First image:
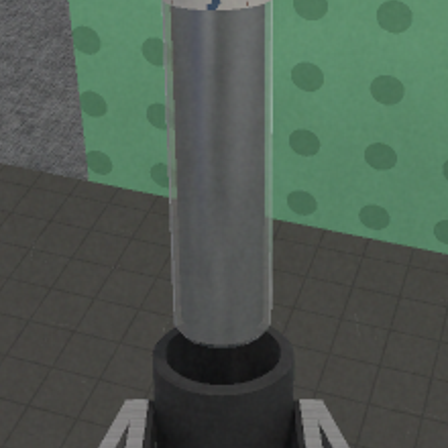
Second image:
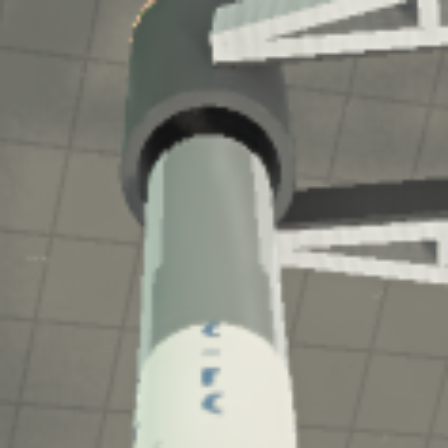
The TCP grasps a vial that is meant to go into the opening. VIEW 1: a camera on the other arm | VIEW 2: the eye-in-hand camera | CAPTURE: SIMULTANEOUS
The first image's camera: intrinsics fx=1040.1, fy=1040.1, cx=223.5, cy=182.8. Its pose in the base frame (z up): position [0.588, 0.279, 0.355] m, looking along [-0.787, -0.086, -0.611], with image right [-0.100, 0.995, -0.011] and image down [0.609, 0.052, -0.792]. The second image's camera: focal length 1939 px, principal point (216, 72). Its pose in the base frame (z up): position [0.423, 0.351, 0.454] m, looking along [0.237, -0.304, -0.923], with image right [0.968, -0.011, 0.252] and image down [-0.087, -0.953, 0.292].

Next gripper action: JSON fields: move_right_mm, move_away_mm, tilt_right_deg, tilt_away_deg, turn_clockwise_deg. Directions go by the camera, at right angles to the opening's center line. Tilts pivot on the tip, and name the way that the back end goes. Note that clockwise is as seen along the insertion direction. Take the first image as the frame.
{"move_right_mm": 0.0, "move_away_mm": 0.0, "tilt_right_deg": 0, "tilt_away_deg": 0, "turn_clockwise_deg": 0}
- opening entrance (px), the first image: (223, 351)
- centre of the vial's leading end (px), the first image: (222, 324)
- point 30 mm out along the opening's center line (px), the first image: (220, 172)
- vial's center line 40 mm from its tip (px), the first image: (218, 72)
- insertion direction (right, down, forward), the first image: [0.01, 0.92, 0.40]
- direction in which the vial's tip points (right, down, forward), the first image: [0.01, 0.92, 0.40]
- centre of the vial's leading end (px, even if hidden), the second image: (209, 189)
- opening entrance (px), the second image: (208, 174)
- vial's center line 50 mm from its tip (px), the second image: (214, 390)
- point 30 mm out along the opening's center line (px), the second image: (211, 279)
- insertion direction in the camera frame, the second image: [-0.01, -0.33, 0.94]
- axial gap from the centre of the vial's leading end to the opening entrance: 4.9 mm
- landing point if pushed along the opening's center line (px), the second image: (208, 174)
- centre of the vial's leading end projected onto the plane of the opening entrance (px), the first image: (223, 351)
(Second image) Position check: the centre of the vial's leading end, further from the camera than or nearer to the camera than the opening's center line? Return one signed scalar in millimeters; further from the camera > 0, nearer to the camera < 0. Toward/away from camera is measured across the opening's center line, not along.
0.0
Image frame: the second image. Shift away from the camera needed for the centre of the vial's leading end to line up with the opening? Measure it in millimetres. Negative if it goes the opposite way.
0.0
